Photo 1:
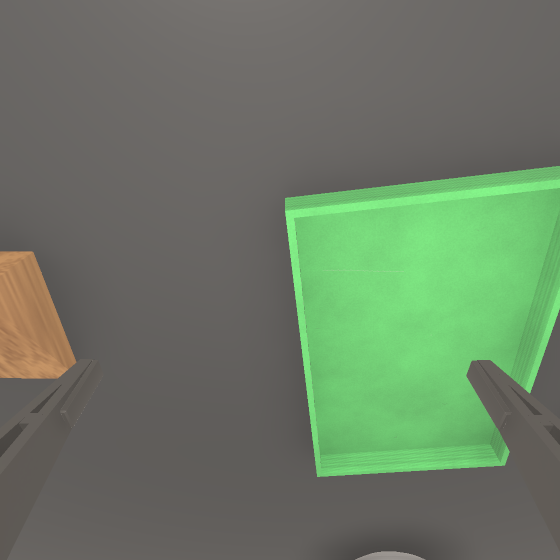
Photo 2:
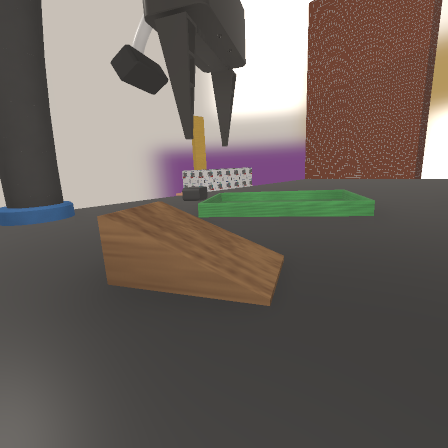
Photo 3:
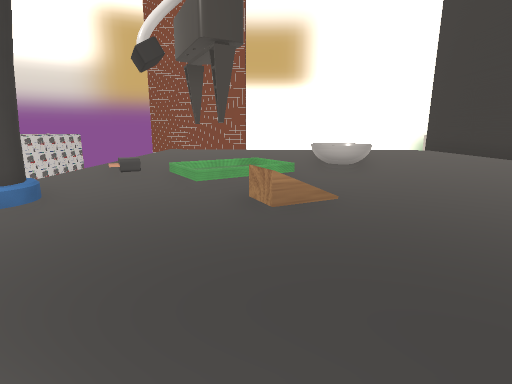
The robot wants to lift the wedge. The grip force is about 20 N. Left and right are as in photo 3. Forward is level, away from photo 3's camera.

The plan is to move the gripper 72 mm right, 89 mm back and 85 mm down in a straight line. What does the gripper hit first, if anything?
The wedge
